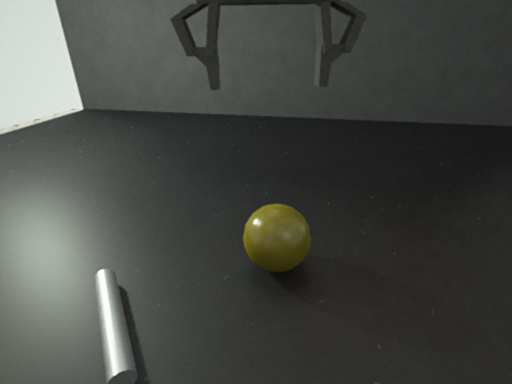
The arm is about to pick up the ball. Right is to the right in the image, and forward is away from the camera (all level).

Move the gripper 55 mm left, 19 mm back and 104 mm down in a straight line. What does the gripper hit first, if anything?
Nothing
